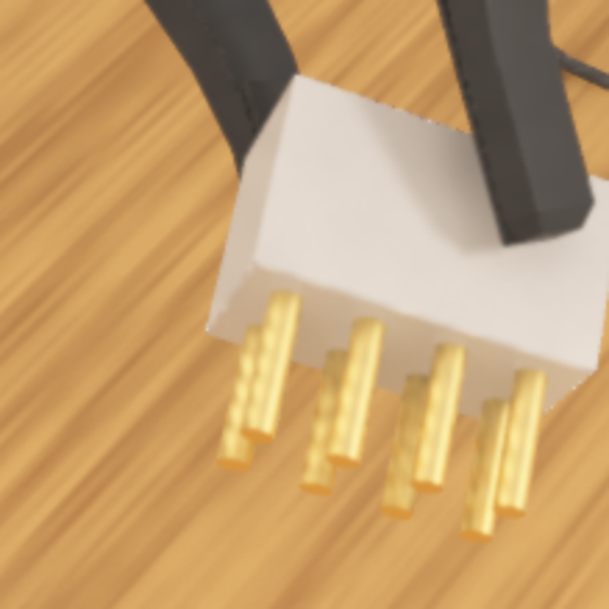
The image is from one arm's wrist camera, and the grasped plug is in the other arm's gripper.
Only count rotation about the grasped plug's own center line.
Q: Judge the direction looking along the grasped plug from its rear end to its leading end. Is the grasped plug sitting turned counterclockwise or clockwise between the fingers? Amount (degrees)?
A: 27° clockwise

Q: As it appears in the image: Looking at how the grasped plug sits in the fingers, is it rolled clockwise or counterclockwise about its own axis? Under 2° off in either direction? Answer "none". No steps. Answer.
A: Counterclockwise

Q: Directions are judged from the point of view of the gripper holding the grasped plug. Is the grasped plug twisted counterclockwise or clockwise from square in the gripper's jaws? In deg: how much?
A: 27° clockwise
